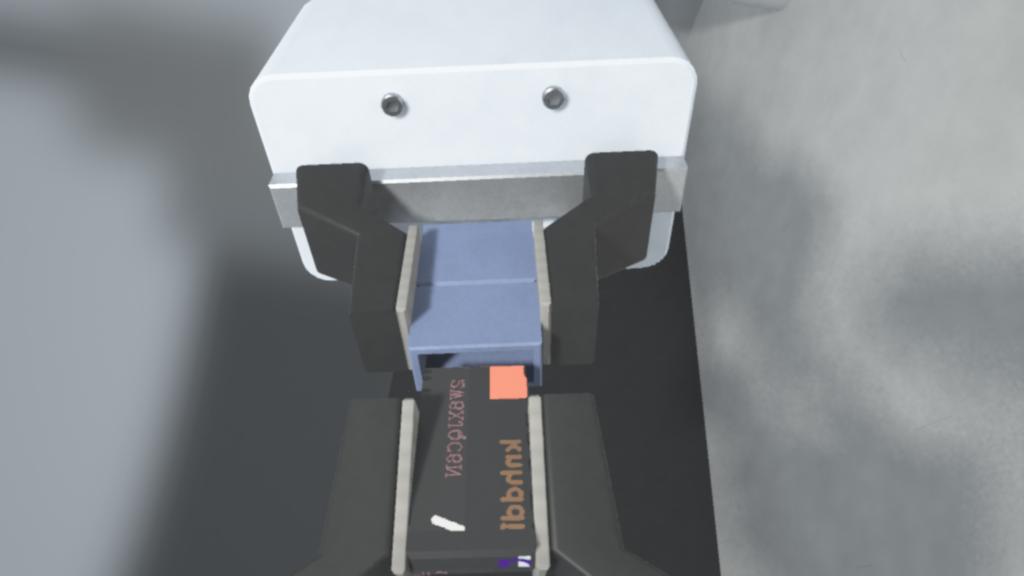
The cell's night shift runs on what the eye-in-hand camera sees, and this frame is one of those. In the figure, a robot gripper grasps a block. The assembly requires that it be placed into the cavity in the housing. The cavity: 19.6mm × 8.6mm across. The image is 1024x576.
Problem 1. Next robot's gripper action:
It's lined up and straight, so slide it straight in.
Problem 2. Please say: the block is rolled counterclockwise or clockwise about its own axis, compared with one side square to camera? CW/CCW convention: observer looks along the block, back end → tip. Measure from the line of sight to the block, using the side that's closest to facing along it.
counterclockwise
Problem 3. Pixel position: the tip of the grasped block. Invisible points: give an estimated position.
[475, 375]
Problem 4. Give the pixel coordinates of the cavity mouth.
[477, 368]
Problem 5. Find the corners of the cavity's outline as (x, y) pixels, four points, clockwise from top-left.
[417, 354], [533, 349], [534, 382], [423, 386]
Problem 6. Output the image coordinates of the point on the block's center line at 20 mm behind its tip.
[473, 480]
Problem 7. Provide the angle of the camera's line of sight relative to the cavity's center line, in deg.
49
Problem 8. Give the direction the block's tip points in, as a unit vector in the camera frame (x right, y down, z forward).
[-0.02, -0.67, 0.74]
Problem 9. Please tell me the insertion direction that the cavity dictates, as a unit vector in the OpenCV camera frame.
[-0.02, -0.67, 0.74]
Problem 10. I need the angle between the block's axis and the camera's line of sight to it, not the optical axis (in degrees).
50
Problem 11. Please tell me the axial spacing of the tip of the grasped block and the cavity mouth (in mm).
1.6
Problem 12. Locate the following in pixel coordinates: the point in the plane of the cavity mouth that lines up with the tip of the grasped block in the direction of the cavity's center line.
[475, 368]
